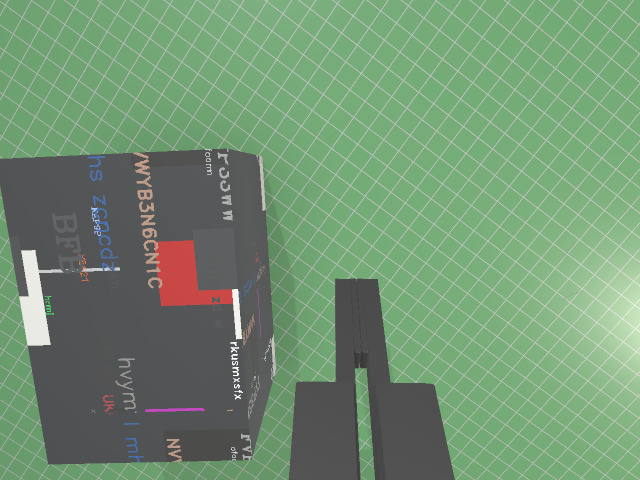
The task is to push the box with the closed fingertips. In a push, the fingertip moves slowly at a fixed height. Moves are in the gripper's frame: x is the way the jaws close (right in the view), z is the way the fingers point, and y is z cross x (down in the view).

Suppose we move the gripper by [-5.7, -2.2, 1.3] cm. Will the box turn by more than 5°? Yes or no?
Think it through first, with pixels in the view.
The push goes from [355, 286] to [197, 216].
In the view, it goes mostly left.
The center of mass is at [169, 289]. Projected to the push's height, it's at [151, 303].
The push's line passes above the center of mass.
Pushing left, above the center of mass, turns it counterclockwise.
Answer: Yes
